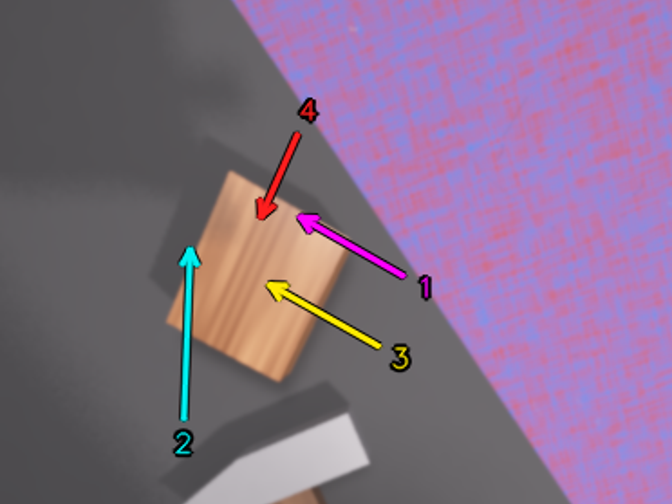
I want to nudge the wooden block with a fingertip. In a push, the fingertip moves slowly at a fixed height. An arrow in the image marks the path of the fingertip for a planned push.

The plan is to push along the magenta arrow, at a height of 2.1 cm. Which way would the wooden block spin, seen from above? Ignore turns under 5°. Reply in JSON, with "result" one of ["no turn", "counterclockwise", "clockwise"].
{"result": "counterclockwise"}
